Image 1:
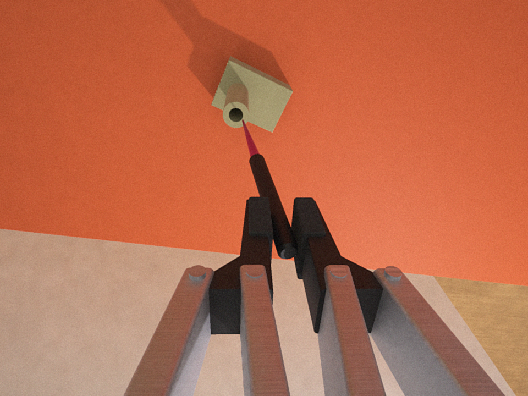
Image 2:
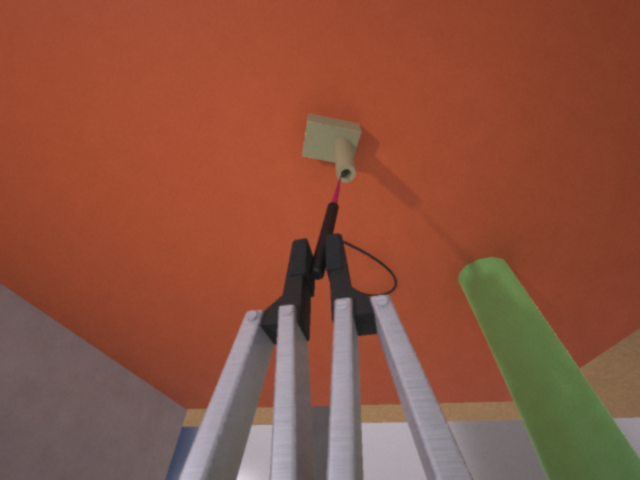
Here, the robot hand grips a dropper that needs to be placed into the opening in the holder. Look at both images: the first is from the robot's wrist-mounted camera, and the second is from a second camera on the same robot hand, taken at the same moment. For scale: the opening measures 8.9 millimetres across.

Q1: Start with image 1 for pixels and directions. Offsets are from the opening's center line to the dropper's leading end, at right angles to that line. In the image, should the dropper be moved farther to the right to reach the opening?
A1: No
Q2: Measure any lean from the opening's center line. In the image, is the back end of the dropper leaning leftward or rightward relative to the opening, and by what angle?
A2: Rightward, 9°
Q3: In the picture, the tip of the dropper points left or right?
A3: left
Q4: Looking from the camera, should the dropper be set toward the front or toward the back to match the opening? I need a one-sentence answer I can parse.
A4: It should be set toward the front.
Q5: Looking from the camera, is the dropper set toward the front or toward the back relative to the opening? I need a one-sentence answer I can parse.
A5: It is set toward the back.
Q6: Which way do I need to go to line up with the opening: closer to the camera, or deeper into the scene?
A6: Closer to the camera.
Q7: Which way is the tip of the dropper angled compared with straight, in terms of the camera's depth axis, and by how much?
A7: Toward the camera, 6°
